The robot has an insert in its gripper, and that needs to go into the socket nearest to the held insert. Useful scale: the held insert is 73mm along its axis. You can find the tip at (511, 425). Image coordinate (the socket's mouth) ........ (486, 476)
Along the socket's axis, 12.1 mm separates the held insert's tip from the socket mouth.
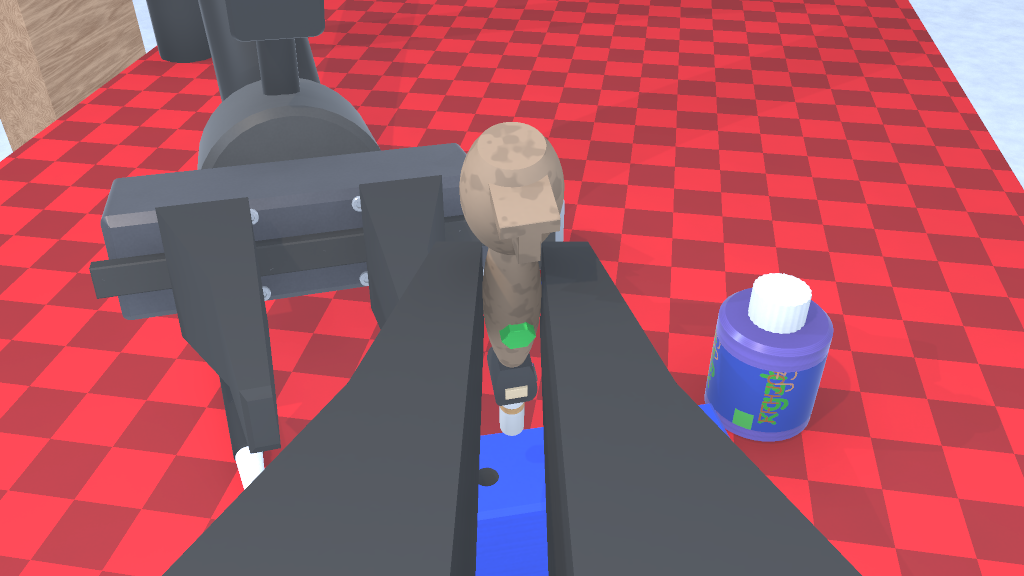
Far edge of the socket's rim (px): (486, 467)
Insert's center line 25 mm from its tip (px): (511, 354)
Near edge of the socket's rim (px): (486, 486)
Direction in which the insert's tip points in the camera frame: [0.00, 0.61, 0.79]
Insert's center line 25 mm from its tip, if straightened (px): (511, 323)
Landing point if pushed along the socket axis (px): (512, 468)

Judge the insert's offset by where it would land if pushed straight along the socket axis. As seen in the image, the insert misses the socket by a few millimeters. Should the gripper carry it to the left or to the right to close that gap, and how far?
To the left, 5.1 mm

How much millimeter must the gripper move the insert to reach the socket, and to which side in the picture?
5.1 mm to the left

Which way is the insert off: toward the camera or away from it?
Away from the camera, 2.0 mm.

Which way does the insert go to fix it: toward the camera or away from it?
Toward the camera, 2.0 mm.

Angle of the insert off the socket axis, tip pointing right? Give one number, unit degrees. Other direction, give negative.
0

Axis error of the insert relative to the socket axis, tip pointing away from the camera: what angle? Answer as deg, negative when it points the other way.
+16

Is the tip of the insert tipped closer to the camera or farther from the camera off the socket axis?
Farther
